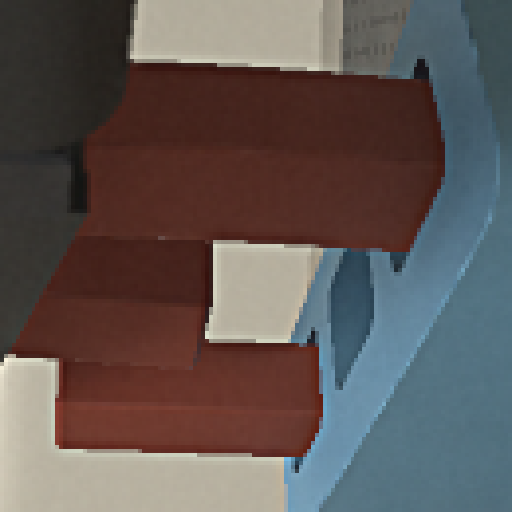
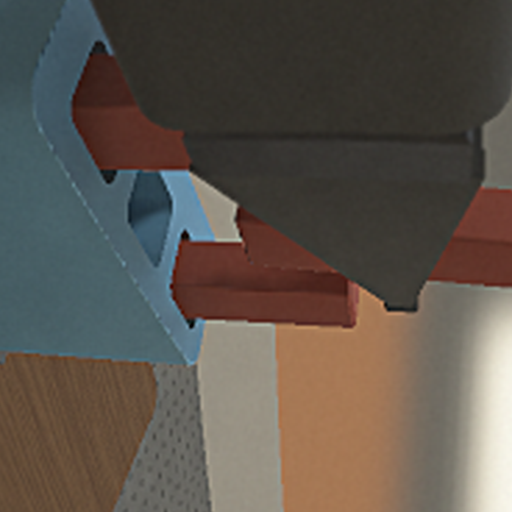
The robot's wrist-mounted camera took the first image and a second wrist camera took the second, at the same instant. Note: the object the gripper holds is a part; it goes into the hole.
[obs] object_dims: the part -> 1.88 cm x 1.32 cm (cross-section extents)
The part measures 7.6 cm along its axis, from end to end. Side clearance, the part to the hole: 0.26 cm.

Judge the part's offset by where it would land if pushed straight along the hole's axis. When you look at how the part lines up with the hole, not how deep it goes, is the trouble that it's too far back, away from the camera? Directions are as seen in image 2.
Yes

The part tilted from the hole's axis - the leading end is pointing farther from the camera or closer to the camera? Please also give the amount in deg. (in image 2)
1 degree farther

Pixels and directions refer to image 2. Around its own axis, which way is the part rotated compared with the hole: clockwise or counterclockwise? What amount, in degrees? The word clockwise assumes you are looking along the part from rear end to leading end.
0 degrees

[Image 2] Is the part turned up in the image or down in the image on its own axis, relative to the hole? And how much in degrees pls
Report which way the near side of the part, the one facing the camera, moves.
0 degrees

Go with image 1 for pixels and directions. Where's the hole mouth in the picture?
(349, 304)

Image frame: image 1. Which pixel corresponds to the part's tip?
(204, 302)

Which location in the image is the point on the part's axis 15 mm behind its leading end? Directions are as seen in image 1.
(101, 294)

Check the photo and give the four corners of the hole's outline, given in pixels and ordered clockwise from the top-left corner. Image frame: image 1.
(362, 204), (377, 318), (336, 398), (326, 293)

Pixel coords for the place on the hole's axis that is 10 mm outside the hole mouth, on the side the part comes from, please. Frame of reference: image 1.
(282, 301)

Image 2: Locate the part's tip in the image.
(247, 218)

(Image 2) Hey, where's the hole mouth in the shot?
(151, 209)

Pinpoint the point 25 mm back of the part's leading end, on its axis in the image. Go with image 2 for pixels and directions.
(364, 227)

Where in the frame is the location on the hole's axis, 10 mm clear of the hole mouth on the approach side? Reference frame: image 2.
(195, 210)

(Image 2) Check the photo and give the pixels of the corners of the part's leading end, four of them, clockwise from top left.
(245, 172), (259, 217), (249, 261), (234, 219)

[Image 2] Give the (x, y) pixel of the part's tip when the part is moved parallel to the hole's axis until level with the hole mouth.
(153, 215)

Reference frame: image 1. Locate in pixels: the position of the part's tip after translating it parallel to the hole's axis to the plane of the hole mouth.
(346, 309)

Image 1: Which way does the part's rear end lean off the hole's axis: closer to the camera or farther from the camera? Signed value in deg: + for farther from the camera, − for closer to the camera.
1
